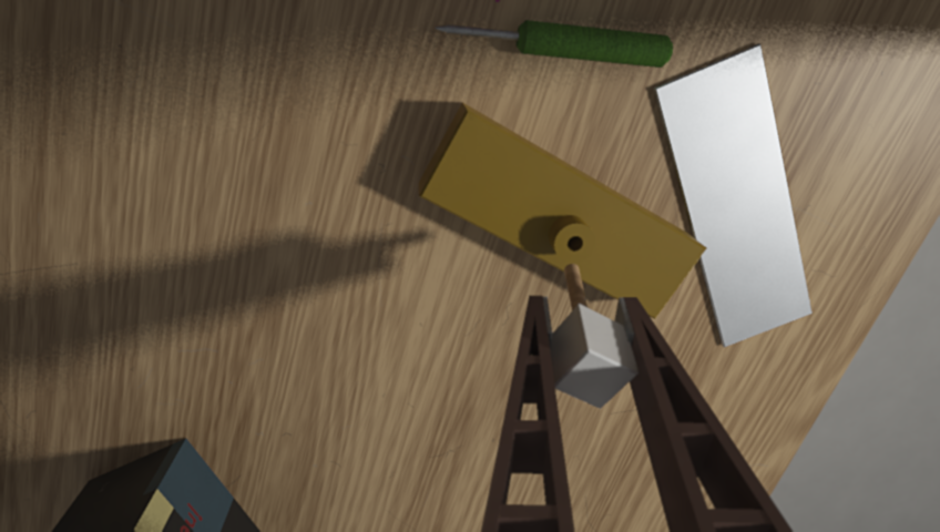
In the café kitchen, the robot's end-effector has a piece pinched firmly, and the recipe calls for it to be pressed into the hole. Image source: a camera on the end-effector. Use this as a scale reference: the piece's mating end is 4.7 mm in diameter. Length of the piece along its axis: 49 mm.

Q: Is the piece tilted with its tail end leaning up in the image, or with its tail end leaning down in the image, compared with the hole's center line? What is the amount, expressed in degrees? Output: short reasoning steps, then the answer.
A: Leading end at (571, 269)
30 mm back along its center line: (584, 331)
If it were straight, that would be at (598, 310)
The difference has a component of 21.4 px down in the image
At about 3.23 px/mm, that's 21.4 / 3.23 = 6.6 mm
Its tail end leans asin(6.6 / 30) = 13° that way, so its leading end points up in the image
Answer: down, 13 degrees

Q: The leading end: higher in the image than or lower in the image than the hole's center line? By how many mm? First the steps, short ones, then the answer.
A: Leading end at (571, 269), hole at (575, 243)
Gap along the axis ≈ 11.3 mm
Pushed straight in, it lands at (563, 257)
Its miss has a component of 13.3 px down in the image
Scale that way ≈ 2.78 px/mm
Offset = 13.3 / 2.78 = 4.8 mm
Answer: lower, 4.8 mm

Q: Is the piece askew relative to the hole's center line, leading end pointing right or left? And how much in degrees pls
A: right, 6 degrees

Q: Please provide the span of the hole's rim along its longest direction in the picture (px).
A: 17 px

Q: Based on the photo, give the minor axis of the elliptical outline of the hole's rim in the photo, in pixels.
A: 15 px

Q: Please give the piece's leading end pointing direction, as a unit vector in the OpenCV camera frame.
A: [0.02, -0.57, 0.82]
